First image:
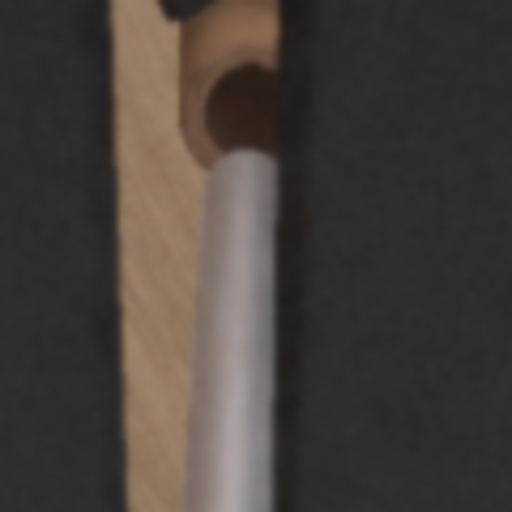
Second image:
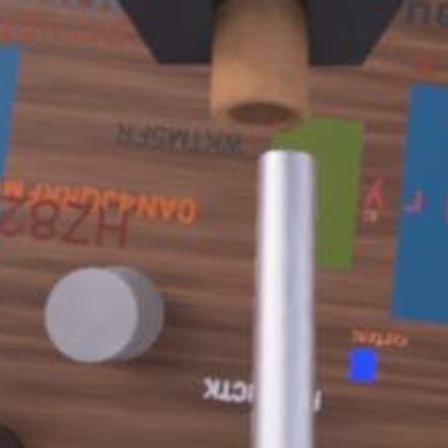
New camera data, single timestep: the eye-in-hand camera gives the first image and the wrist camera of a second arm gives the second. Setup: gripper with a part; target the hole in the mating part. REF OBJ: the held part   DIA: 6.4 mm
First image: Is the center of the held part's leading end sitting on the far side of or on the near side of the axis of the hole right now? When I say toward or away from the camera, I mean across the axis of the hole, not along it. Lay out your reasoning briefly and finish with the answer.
The first image: leading end at (246, 193), hole at (250, 117)
The second image: leading end at (287, 160), hole at (259, 118)
Let g be the gap along the axis, d the offset away from the first image's camera, and s the offset to the right in the first image
s ≈ -0.6 mm
In the first image it looks 5.1 mm out along the axis: 0.42 g + 0.91 d = 5.1
In the second image it looks 4.7 mm out along the axis: 0.92 g + 0.16 d - 0.36 s = 4.7
Solving: g = 4.2 mm, d = 3.6 mm
=> far side

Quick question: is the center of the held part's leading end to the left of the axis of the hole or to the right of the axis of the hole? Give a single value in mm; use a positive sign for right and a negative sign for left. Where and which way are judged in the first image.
-0.6

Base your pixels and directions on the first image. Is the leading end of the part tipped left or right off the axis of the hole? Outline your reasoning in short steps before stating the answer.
Leading end at (246, 193)
30 mm back along its center line: (235, 412)
If it were straight, that would be at (253, 412)
The difference has a component of 17.7 px left
At about 14.69 px/mm, that's 17.7 / 14.69 = 1.2 mm
Its rear end leans asin(1.2 / 30) = 2° that way, so its leading end points right
=> right
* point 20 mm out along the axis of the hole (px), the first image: (255, 252)
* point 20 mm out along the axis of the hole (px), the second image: (258, 296)
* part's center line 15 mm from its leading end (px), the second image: (285, 295)
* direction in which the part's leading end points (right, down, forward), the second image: [0.03, -0.94, 0.35]
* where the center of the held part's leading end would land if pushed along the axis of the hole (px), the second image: (287, 125)
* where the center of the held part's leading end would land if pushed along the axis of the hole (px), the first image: (245, 166)

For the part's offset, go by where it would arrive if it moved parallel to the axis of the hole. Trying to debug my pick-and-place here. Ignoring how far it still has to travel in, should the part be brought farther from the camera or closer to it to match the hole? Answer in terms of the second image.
Closer

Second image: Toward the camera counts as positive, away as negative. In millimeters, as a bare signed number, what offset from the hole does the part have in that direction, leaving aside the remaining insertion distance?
-2.0
